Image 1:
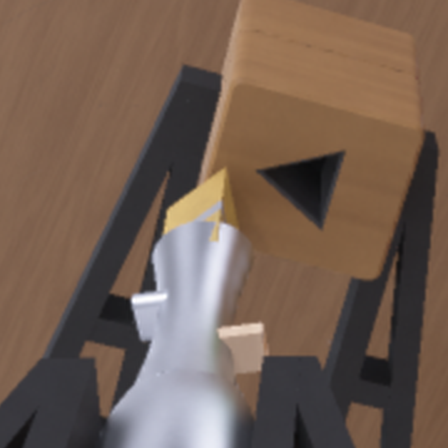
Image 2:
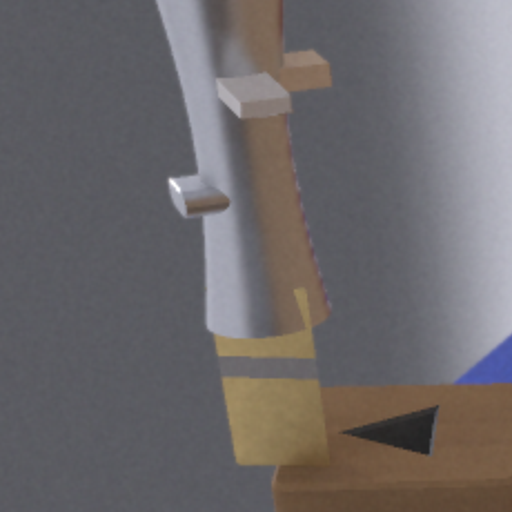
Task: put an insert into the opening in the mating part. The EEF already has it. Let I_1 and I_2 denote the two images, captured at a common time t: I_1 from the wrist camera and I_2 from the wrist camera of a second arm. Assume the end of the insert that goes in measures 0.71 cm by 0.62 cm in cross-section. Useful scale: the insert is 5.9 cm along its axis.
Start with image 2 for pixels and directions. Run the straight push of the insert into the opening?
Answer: Not yet. Turn the insert 24° clockwise, as seen from its tail end. Move the insert 8.8 mm right and 2.7 mm away from the camera. Then slide it straight in.
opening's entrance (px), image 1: (307,184)
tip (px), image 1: (211,202)
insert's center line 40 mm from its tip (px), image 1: (179,434)
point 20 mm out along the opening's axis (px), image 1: (303,285)
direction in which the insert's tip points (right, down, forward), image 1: [-0.09, -0.54, 0.84]
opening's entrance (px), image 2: (403,430)
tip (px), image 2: (290,453)
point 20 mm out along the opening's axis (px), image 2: (376,184)
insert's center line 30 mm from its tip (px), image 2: (229,53)
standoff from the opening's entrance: 0.4 mm
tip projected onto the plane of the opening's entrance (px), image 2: (291,458)
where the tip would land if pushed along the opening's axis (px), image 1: (211,200)
